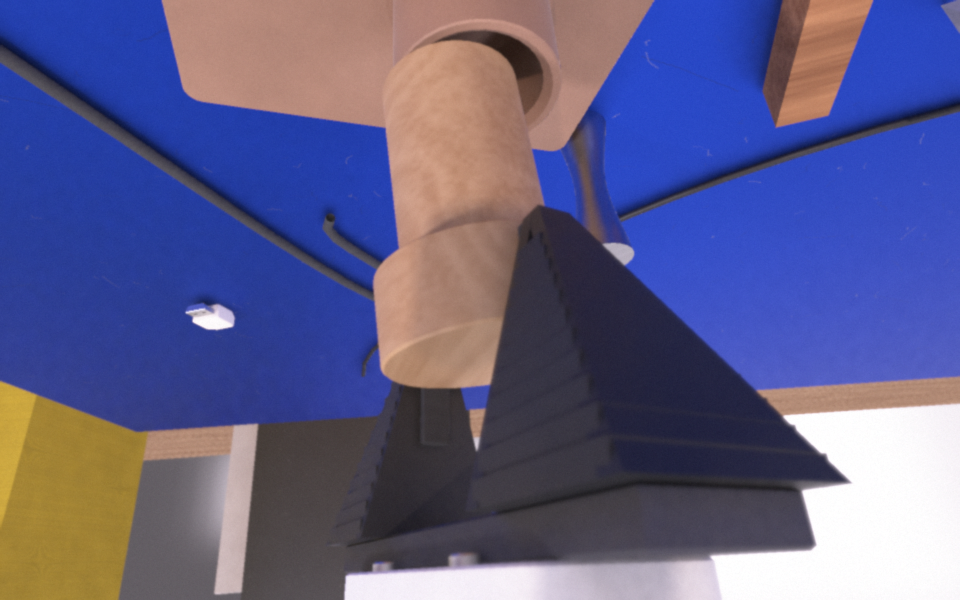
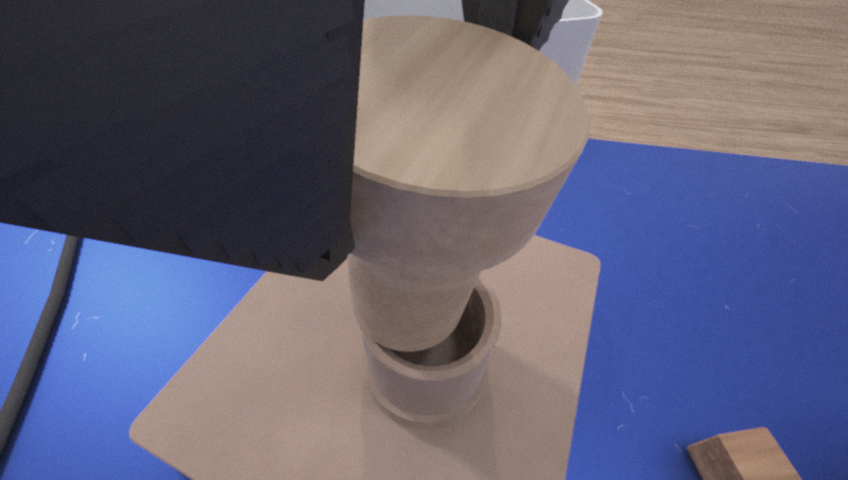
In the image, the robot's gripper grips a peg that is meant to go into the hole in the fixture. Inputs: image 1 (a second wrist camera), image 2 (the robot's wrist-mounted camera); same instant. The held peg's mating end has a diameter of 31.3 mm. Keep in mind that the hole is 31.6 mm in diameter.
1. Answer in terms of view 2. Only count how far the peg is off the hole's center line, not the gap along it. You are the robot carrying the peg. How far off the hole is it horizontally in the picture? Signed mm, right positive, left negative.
-6.5 mm

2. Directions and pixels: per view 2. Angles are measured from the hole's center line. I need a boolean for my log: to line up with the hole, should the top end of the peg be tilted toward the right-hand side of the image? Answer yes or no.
no

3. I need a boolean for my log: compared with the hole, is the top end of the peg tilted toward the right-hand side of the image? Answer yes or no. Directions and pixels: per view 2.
yes

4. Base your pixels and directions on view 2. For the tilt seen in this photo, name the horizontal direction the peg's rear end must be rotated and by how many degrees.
Left, 5°

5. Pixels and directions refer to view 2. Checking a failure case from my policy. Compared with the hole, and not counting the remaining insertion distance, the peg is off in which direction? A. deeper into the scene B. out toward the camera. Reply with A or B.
A

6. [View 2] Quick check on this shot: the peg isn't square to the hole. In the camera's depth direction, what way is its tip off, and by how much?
Away from the camera, 3°
